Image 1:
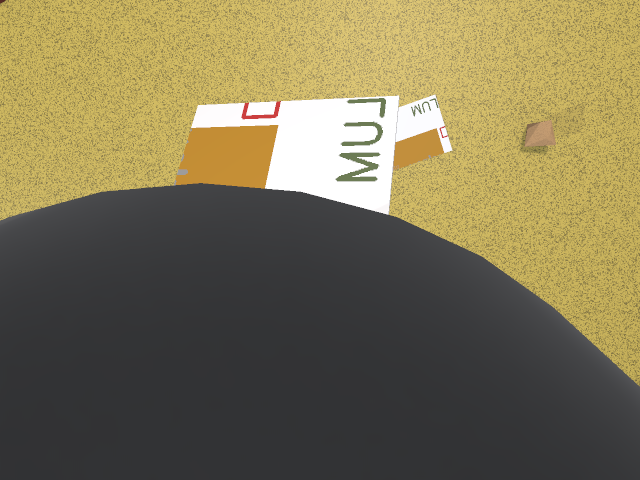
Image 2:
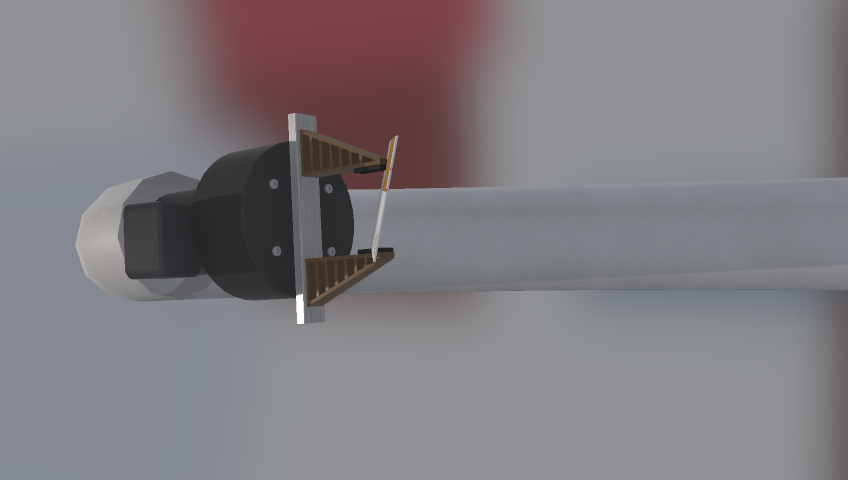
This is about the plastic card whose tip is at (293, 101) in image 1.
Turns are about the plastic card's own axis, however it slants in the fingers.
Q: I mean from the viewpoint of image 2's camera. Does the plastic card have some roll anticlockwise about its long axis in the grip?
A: no
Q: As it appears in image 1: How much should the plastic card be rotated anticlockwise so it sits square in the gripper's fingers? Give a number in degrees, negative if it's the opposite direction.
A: -13
